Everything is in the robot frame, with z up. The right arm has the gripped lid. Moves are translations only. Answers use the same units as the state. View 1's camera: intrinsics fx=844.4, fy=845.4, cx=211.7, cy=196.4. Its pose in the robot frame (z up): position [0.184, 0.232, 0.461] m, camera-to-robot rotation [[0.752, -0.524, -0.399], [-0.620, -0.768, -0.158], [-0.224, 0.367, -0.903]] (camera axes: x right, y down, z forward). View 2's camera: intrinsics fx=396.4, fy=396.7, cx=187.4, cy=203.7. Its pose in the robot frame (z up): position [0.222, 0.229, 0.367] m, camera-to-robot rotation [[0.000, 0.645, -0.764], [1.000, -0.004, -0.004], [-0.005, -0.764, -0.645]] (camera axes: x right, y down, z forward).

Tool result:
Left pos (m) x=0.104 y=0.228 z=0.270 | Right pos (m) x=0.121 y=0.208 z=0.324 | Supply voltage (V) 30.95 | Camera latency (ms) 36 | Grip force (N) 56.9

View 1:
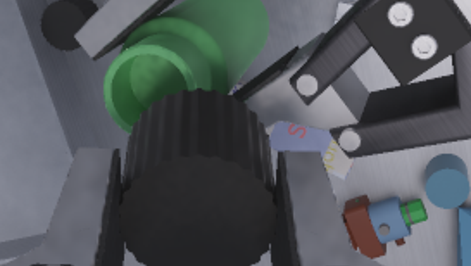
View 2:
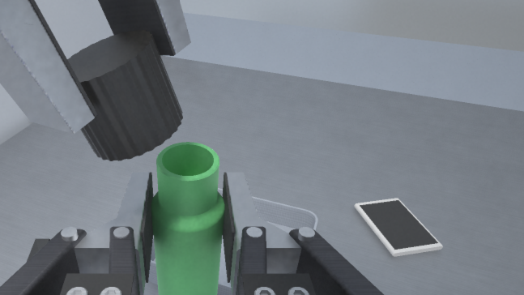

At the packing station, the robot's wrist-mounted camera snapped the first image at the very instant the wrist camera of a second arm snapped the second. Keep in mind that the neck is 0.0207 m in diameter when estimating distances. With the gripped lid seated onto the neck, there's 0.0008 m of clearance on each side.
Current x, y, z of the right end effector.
x=0.121 y=0.208 z=0.324
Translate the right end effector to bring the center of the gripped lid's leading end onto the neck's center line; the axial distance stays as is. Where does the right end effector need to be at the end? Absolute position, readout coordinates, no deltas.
x=0.115 y=0.222 z=0.324
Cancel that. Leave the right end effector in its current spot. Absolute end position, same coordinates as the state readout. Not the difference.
x=0.121 y=0.208 z=0.324
